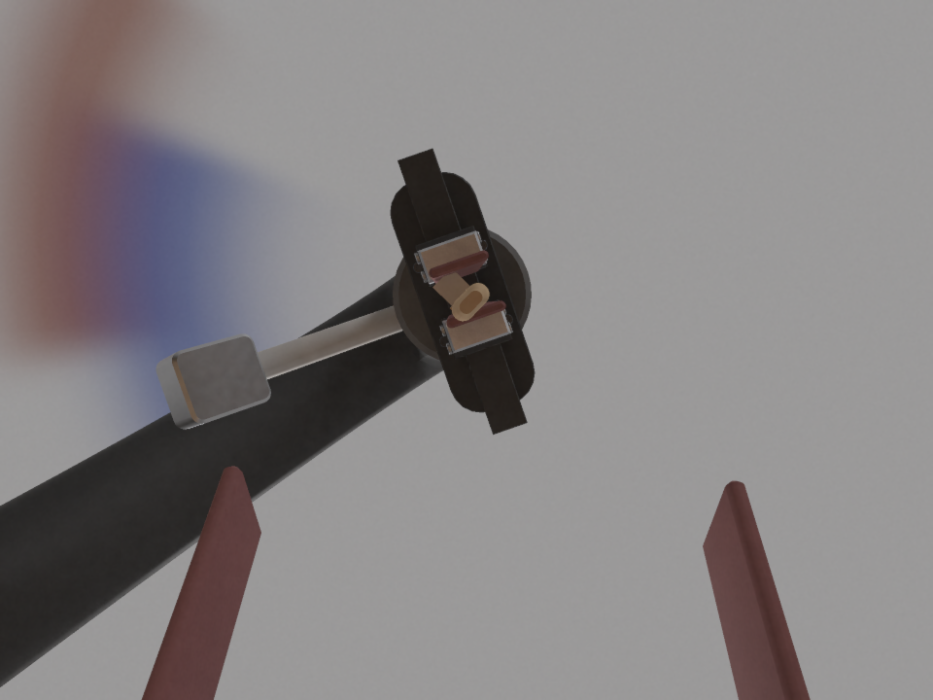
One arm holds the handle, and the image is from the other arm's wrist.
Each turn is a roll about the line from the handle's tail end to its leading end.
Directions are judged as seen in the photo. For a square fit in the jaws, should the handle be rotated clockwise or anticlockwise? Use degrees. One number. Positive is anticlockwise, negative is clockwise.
-27
